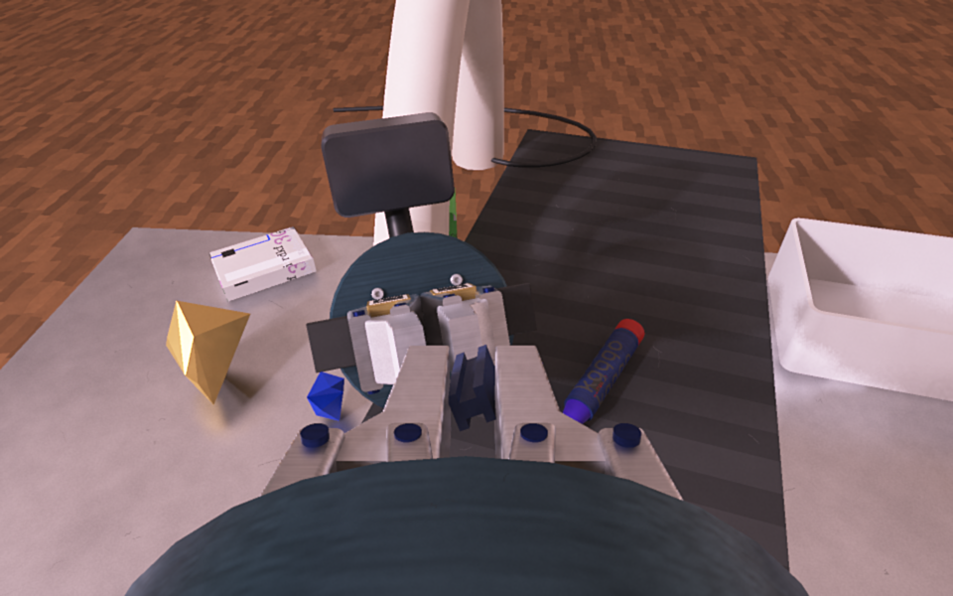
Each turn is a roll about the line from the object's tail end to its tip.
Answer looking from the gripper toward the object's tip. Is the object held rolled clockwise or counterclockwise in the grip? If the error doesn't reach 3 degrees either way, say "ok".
Counterclockwise

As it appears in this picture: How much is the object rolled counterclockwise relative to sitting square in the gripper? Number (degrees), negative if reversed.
21
